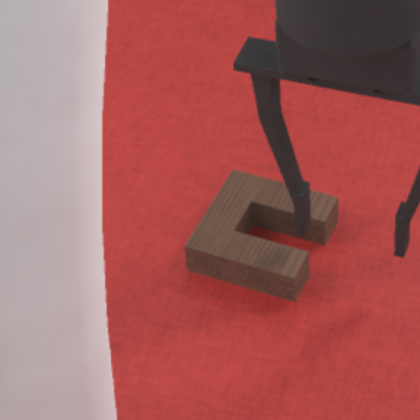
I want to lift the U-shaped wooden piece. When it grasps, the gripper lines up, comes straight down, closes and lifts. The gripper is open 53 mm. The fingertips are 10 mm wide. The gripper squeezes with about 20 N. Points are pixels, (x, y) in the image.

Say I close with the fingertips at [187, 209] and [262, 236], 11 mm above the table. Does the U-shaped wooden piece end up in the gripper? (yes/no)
yes
